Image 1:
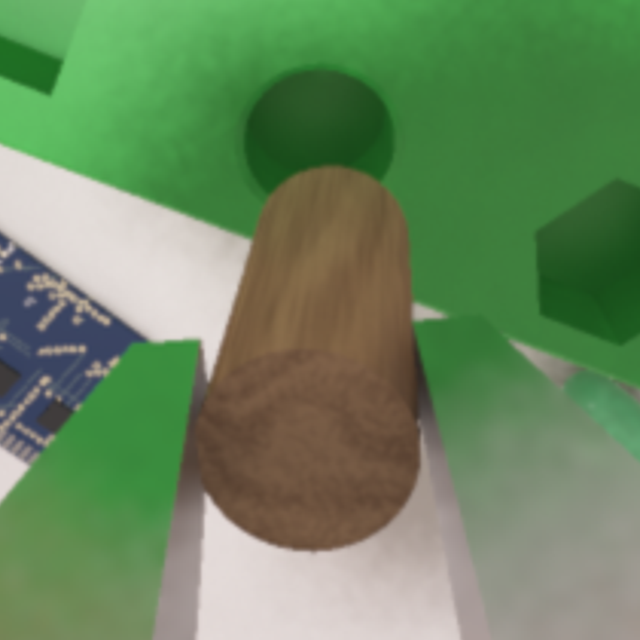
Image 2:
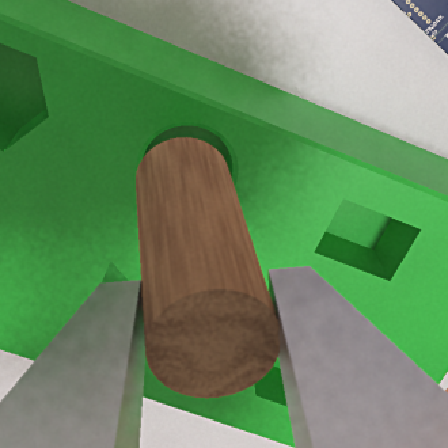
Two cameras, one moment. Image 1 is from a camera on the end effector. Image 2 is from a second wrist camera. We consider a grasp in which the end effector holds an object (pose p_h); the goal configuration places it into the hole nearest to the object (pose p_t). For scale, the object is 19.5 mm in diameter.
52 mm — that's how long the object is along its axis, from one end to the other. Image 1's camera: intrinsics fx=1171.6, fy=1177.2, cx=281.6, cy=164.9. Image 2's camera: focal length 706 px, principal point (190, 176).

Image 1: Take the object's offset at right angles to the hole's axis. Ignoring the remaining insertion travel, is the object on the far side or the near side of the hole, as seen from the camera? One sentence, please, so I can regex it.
It is on the far side.
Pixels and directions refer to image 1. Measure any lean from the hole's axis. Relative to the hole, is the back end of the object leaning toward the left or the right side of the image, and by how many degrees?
Toward the left side, 4.5 degrees
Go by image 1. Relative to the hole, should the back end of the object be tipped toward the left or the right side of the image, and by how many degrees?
Toward the right side, 4.5 degrees
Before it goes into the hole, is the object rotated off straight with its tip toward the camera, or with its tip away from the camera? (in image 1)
It's rotated with its tip away from the camera.
